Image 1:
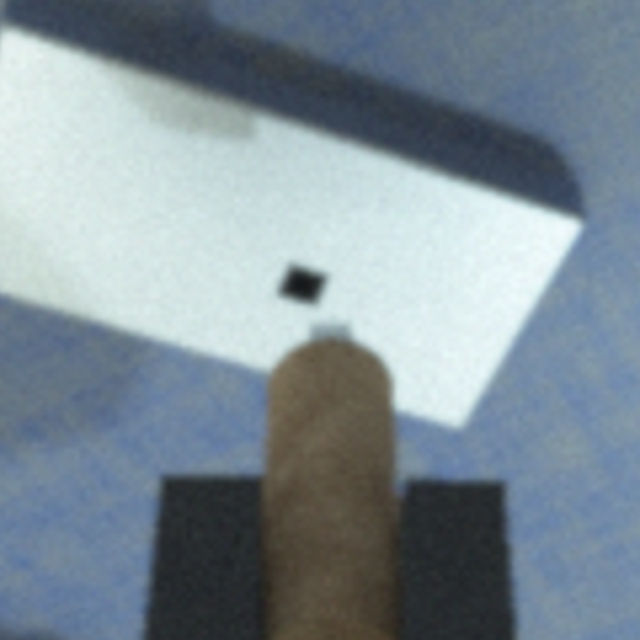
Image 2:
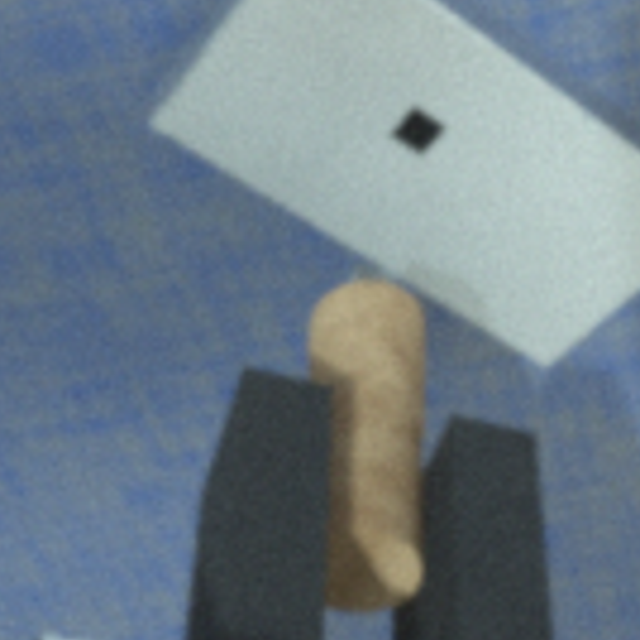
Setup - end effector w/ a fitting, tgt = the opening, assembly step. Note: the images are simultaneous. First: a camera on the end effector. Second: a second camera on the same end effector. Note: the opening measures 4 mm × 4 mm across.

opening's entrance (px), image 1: (302, 285)
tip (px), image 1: (330, 338)
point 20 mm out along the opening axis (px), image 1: (296, 440)
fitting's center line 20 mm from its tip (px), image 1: (330, 519)
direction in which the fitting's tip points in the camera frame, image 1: [0.00, -0.78, 0.63]
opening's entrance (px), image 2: (418, 131)
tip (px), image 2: (369, 282)
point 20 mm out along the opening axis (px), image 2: (420, 270)
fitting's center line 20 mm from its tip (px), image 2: (363, 443)
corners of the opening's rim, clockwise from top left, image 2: (414, 105), (448, 127), (421, 156), (388, 134)
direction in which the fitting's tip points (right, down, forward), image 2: [0.03, -0.77, 0.64]
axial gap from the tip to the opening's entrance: 15 mm
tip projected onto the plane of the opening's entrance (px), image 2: (370, 179)
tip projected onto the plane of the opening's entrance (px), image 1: (333, 224)
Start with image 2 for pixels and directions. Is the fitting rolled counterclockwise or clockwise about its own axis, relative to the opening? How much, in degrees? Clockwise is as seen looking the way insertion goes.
Unclear from this view: somewhere between 4° counterclockwise and 39° counterclockwise. I'd look again from closer, or from another side.
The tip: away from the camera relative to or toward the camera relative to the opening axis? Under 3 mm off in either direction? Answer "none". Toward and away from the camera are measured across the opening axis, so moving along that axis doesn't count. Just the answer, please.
away
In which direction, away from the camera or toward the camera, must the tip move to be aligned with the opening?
toward
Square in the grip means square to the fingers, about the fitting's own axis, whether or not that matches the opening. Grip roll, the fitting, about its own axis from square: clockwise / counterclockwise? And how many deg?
Unclear from this view: probably between 7° clockwise and 28° counterclockwise. A closer look or another angle would help.
